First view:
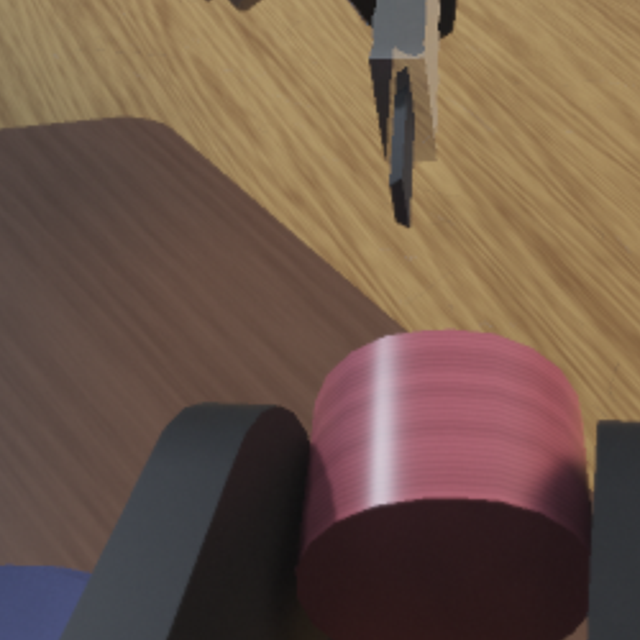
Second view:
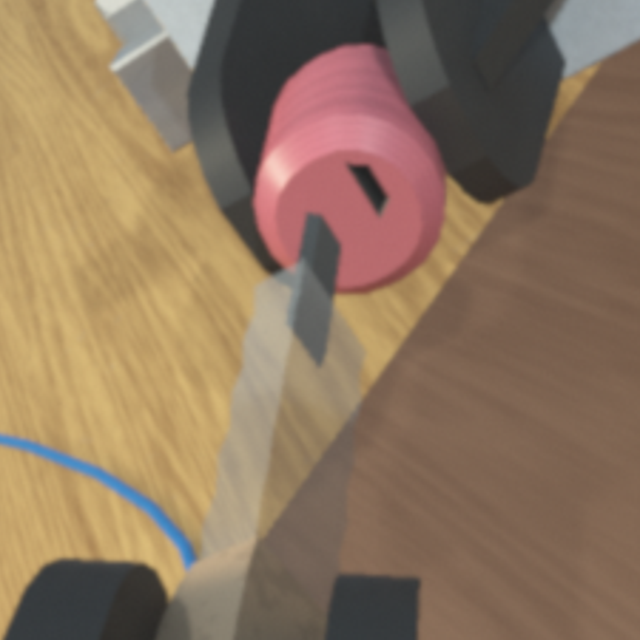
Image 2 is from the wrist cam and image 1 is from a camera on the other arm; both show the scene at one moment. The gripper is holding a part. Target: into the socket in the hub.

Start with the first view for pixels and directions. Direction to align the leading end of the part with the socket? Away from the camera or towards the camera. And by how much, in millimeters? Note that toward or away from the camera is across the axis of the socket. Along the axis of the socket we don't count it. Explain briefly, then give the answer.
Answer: The first view: leading end at [399, 204], socket at [395, 389]
The second view: leading end at [326, 232], socket at [371, 186]
Let g be the gap along the axis, d the offset away from the first view's camera, and s the offset to the right in the first view
s ≈ -0.4 mm
In the first view it looks 13.0 mm out along the axis: 0.67 g - 0.74 d = 13.0
In the second view it looks 3.8 mm out along the axis: 0.46 g + 0.58 d + 0.67 s = 3.8
Solving: g = 14.5 mm, d = -4.5 mm
Final answer: 4.5 mm away
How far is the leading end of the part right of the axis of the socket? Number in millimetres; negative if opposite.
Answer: -0.4
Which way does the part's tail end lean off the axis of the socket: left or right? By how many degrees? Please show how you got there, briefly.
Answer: Leading end at [399, 204]
20 mm back along its center line: [406, 63]
If it were straight, that would be at [406, 63]
The difference has a component of 0.0 px right
At about 12.49 px/mm, that's 0.0 / 12.49 = 0.0 mm
Its tail end leans asin(0.0 / 20) = 0° that way
Final answer: 0°
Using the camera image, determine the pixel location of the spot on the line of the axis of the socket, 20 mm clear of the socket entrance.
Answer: [404, 214]
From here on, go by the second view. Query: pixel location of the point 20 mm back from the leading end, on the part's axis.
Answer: [302, 381]
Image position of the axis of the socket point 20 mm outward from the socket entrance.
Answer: [355, 312]
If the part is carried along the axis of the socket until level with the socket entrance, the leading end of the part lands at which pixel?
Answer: [340, 144]
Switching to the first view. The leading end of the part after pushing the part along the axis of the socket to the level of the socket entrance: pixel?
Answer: [391, 337]
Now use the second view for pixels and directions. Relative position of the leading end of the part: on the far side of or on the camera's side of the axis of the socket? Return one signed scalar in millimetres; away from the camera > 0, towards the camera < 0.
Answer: -3.1
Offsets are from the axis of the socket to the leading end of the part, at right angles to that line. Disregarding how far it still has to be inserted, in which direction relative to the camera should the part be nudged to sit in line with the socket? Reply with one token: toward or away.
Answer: away
